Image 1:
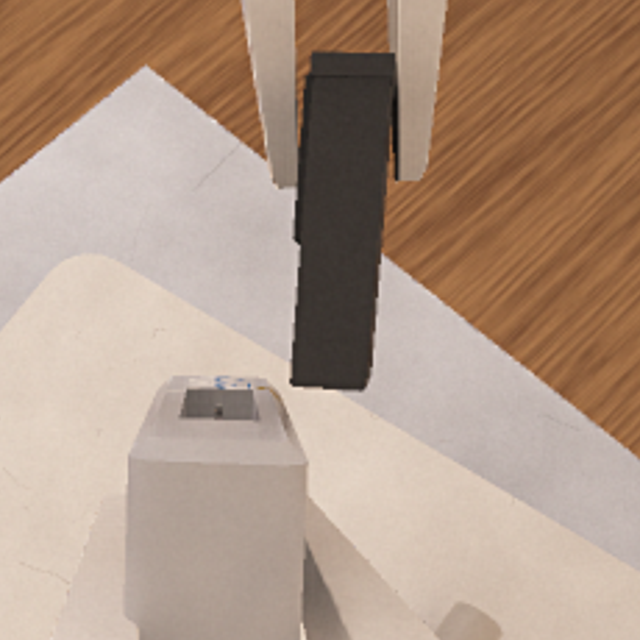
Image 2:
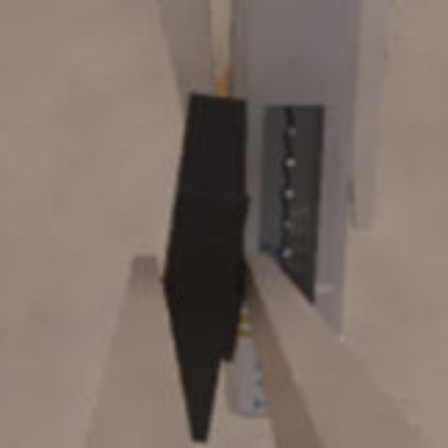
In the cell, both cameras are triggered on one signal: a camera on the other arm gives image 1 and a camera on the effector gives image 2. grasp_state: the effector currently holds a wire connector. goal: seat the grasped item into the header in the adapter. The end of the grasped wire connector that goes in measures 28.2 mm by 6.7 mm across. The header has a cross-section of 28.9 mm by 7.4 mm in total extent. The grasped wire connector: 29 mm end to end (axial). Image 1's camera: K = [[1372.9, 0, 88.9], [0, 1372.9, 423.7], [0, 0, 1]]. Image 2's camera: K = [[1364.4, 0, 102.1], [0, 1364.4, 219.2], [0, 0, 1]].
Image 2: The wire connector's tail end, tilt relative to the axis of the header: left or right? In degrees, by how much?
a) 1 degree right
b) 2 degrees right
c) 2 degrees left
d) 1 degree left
c
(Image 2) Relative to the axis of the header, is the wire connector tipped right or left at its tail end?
left
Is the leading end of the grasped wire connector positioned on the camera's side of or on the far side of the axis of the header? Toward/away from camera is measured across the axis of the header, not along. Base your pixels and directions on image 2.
camera's side
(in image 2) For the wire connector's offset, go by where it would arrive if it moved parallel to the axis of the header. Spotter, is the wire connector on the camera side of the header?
Yes
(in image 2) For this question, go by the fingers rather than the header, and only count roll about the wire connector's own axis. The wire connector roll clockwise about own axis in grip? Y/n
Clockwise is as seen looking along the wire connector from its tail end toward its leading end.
yes
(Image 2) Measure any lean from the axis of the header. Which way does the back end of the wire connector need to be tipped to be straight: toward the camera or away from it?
The back end needs to be tipped toward the camera.
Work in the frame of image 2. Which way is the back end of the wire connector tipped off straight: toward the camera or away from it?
The back end is tipped away from the camera.
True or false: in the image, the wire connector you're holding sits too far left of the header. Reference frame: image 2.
True
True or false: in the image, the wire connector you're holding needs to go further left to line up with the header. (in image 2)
False
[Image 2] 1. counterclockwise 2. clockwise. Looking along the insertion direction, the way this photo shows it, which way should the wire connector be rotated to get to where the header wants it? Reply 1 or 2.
1
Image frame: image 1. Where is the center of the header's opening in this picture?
(219, 402)
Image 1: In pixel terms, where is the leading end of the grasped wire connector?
(334, 381)
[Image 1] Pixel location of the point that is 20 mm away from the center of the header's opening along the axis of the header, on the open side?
(226, 204)
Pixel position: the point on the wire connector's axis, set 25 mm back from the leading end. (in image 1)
(354, 125)
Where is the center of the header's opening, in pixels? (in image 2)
(289, 213)
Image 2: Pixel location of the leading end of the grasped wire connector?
(201, 200)
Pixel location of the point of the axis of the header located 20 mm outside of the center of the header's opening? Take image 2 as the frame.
(301, 288)
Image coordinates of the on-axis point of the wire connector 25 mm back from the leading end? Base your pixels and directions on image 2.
(194, 303)
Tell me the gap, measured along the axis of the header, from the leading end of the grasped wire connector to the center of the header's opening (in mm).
2.8 mm
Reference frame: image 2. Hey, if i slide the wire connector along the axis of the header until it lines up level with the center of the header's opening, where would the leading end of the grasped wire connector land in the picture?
(200, 191)
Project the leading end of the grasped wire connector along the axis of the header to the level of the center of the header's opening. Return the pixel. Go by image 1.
(332, 409)
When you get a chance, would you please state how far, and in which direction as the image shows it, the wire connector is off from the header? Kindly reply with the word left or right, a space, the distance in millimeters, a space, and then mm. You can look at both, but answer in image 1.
right 11.3 mm
